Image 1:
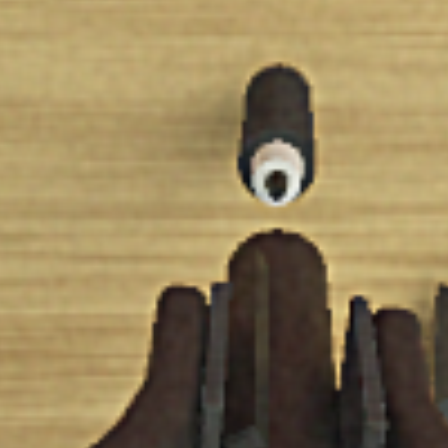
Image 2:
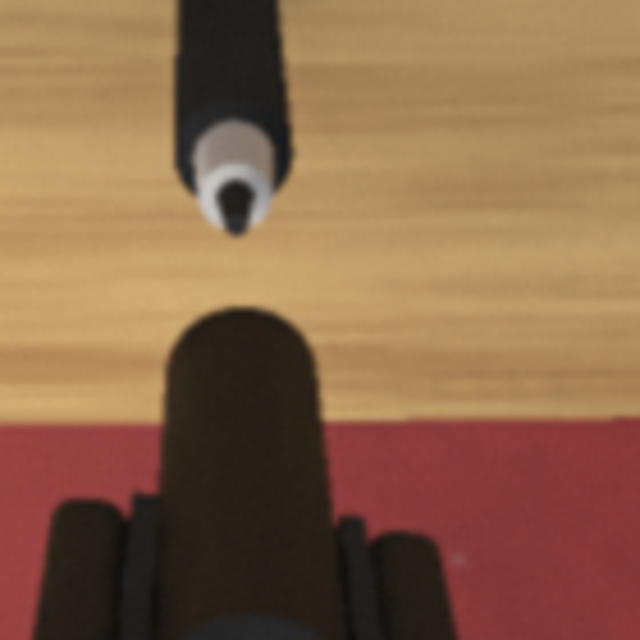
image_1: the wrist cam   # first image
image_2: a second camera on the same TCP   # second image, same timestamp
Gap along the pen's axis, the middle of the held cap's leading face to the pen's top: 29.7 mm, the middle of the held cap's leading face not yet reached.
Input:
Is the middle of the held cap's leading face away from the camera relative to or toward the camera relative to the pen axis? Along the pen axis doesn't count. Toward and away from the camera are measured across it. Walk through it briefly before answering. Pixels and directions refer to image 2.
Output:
Image 2: leading end at [241, 376], pen at [236, 225]
Image 1: leading end at [276, 274], pen at [276, 193]
Let g be the gap along the axis, d the offset away from image 2's camera, and s the offset to the right in image 2
s ≈ -0.1 mm
In image 2 it looks 11.3 mm out along the axis: 0.43 g + 0.9 d = 11.3
In image 1 it looks 9.3 mm out along the axis: 0.26 g - 0.96 d + 0.06 s = 9.3
Solving: g = 29.7 mm, d = -1.6 mm
So: toward
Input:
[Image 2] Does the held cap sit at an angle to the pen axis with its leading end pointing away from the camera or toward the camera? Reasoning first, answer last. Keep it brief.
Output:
If it were straight, the held cap would be seen about 29° from end-on
It's seen about 22° from end-on
Its tail end leans 29 - 22 = 7° toward the camera, so its leading end points away from the camera
So: away
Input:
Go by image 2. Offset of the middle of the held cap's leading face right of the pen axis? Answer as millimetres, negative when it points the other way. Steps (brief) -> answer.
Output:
Leading end at [241, 376], pen at [236, 225]
Gap along the axis ≈ 29.7 mm
Pushed straight on, it lands at [234, 210]
Its miss has a component of 1.3 px left
Scale that way ≈ 11.44 px/mm
Offset = 1.3 / 11.44 = 0.1 mm
So: -0.1
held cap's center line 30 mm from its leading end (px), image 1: [278, 408]
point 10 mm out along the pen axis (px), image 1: [276, 214]
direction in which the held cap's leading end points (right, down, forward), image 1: [0.00, -0.37, 0.93]
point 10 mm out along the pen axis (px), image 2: [238, 276]
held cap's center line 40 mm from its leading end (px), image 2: [248, 636]
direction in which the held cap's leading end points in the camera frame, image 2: [0.00, -0.37, 0.93]
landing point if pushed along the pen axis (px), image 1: [277, 204]
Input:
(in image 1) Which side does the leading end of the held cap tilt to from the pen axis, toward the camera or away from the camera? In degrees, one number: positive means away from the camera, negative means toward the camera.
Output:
-7
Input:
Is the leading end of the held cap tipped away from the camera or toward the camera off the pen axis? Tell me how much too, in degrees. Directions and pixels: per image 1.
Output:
toward, 7°
